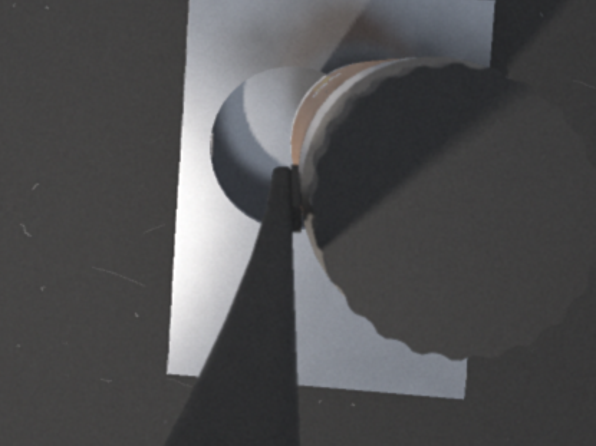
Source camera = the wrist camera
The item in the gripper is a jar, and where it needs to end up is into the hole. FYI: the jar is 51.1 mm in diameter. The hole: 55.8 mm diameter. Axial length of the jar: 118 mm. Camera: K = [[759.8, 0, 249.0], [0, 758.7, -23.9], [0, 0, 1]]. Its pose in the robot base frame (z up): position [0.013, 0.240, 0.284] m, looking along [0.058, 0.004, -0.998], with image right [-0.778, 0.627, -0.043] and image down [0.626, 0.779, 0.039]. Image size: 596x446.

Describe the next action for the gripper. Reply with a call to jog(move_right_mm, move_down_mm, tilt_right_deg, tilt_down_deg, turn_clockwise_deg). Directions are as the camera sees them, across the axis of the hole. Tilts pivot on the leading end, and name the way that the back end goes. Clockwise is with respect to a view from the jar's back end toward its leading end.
jog(-24.7, 5.4, 0, 9, 0)
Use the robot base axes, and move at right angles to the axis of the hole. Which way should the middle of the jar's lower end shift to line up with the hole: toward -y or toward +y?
-y
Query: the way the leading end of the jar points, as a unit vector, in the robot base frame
[0.11, 0.12, -0.99]
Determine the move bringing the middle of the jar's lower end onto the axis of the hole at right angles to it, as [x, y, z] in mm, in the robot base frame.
[22.6, -11.3, 0.0]
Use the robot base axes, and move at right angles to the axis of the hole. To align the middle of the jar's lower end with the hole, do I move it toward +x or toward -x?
+x
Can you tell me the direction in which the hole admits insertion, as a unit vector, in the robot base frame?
[0.00, 0.00, -1.00]
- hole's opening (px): (292, 148)
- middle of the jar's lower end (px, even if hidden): (369, 142)
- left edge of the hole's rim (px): (209, 147)
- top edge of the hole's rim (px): (292, 66)
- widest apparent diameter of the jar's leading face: 150 px
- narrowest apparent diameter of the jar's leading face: 145 px
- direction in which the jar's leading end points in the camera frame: [0.03, 0.12, 0.99]
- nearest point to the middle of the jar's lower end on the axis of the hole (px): (292, 157)
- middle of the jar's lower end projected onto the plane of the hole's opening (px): (365, 133)
